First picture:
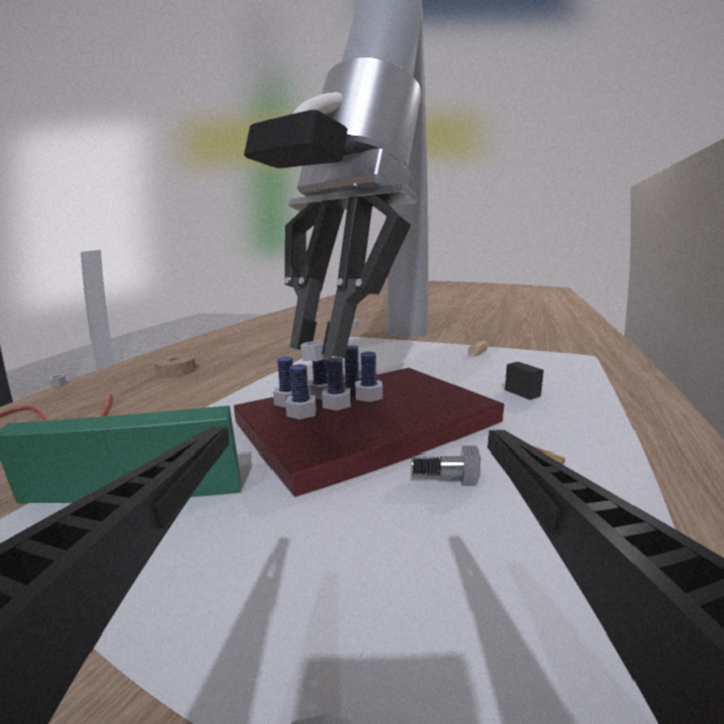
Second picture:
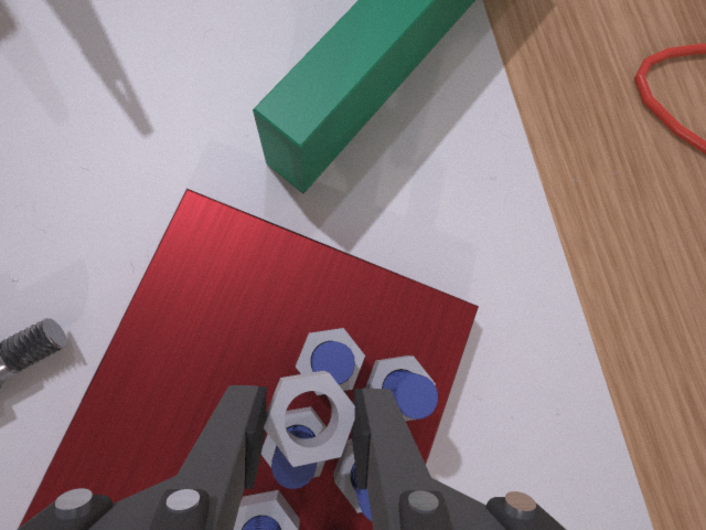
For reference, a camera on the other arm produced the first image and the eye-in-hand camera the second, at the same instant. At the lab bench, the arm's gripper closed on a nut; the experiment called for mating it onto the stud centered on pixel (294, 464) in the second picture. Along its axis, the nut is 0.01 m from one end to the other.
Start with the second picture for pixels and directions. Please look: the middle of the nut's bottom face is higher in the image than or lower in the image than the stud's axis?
higher
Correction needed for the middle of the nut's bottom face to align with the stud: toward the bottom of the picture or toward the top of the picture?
down
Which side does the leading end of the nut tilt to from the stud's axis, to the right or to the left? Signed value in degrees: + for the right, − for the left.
-7
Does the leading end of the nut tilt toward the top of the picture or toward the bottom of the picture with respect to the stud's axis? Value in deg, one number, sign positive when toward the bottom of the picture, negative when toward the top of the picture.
-1
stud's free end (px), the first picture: [334, 359]
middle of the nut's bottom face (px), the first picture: [317, 358]
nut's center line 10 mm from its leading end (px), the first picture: [315, 343]
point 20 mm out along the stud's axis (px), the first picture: [333, 330]
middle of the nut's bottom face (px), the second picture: [307, 412]
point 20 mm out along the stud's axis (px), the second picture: [290, 487]
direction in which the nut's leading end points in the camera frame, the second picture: [-0.21, 0.17, 0.96]
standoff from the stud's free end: 4 mm
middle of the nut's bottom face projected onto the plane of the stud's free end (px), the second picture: [307, 410]
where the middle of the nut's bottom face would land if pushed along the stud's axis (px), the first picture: [317, 363]
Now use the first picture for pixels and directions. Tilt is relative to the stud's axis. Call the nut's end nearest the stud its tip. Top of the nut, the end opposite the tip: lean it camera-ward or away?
Camera-ward
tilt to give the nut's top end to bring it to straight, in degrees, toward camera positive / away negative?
+5°
